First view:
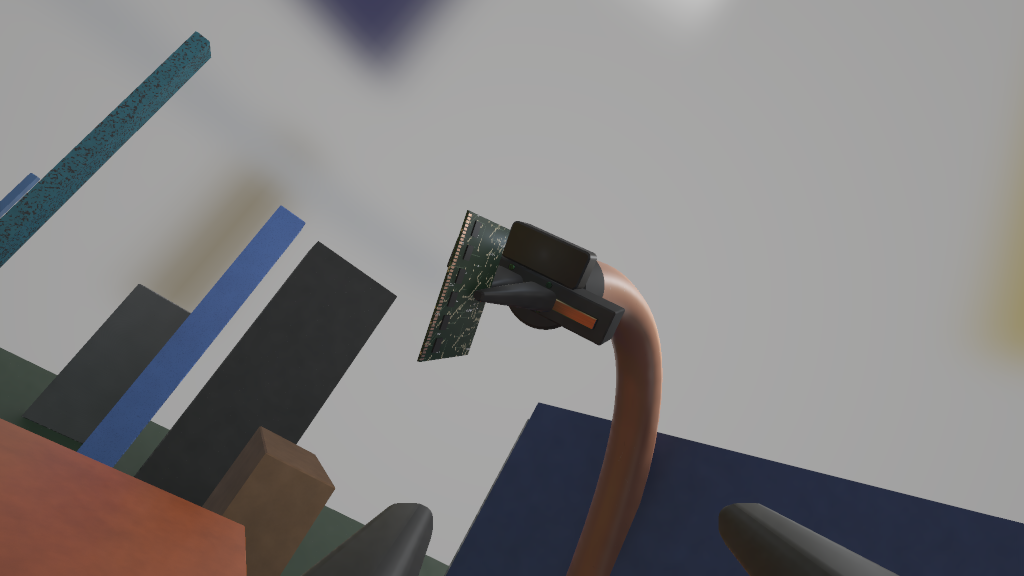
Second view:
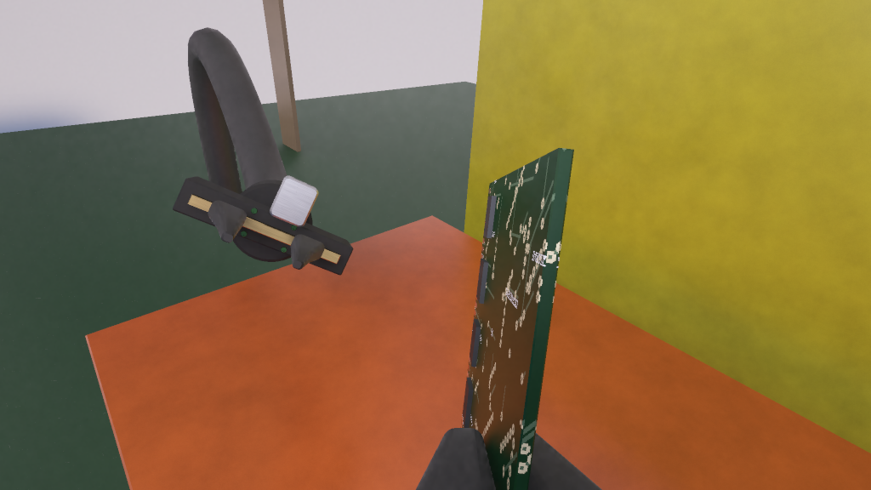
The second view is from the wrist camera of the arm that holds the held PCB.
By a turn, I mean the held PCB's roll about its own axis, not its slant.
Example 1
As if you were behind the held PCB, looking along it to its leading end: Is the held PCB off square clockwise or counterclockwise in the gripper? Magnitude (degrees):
Clockwise, 6 degrees
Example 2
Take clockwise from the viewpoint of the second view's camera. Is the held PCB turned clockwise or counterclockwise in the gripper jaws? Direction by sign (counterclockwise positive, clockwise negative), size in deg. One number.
-6
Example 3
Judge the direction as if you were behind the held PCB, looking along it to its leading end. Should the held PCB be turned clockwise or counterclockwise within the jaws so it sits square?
Counterclockwise
